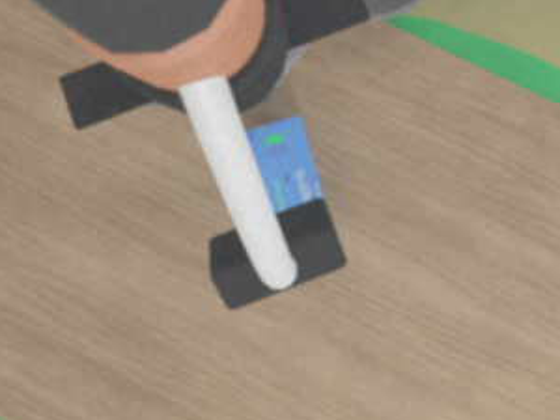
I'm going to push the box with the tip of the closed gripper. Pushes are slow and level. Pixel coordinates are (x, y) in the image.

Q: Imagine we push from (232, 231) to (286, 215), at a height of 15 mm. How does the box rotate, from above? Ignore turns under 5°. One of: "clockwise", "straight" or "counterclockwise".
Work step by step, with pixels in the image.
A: In the image, it goes mostly right.
The center of mass is at (287, 176).
The push's line passes below the center of mass.
Pushing right, below the center of mass, turns it counterclockwise.
Answer: counterclockwise
